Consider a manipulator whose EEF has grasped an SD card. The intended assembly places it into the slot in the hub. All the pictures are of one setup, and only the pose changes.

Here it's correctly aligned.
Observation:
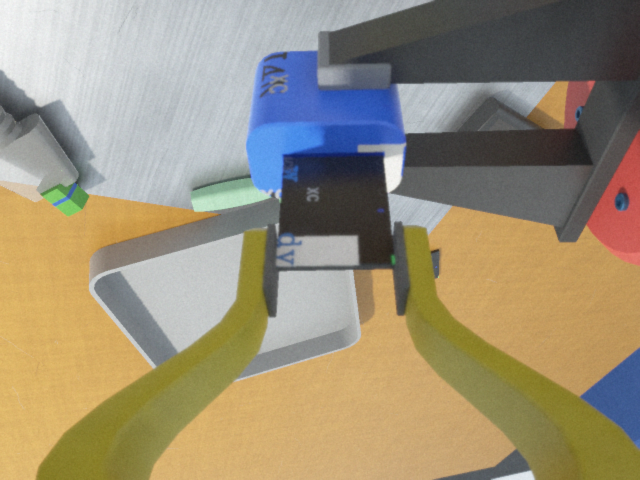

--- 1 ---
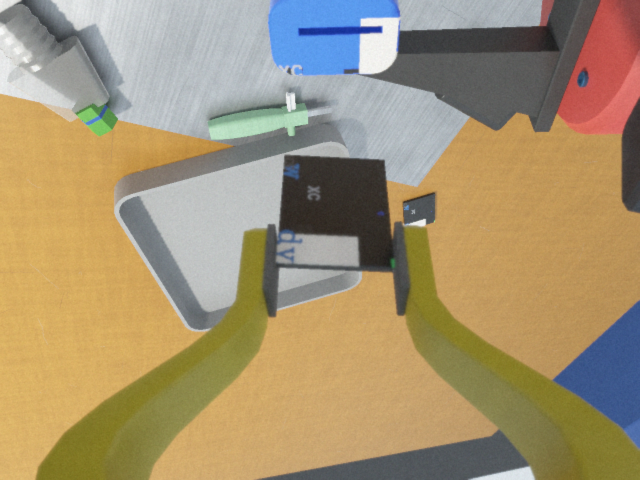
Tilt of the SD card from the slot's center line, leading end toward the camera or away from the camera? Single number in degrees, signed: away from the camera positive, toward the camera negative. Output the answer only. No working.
0

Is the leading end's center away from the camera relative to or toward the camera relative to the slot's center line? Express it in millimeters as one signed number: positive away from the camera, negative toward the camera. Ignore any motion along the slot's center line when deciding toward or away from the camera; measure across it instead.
4.7
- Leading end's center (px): [334, 159]
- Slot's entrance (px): [340, 31]
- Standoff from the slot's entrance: 49.1 mm

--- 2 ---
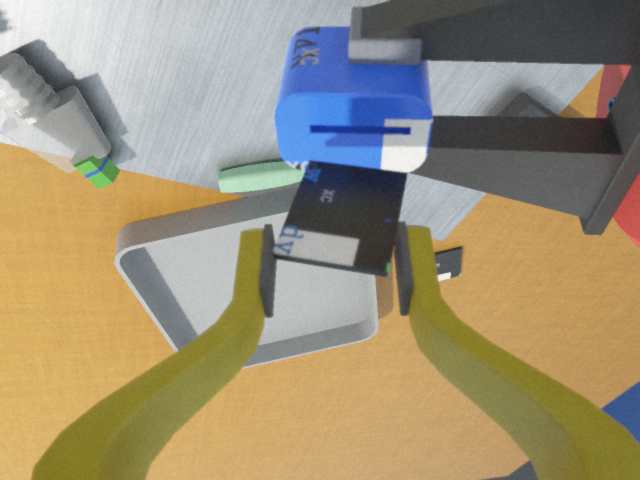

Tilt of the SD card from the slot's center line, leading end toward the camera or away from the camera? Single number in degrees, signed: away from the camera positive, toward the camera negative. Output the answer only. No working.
6

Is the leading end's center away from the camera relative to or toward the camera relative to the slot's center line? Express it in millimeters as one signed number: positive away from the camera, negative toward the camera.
5.5
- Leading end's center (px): [357, 168]
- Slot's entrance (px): [359, 130]
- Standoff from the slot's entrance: 7.7 mm

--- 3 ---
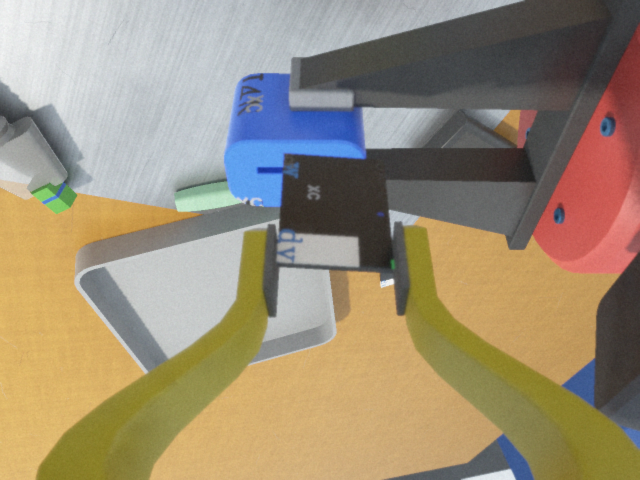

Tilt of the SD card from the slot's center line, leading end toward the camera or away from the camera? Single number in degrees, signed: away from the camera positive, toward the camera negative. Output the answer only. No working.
0

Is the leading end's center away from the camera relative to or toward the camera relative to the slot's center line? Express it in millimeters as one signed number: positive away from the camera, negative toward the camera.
-13.1
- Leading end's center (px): [333, 158]
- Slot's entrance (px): [302, 170]
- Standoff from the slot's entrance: 9.3 mm
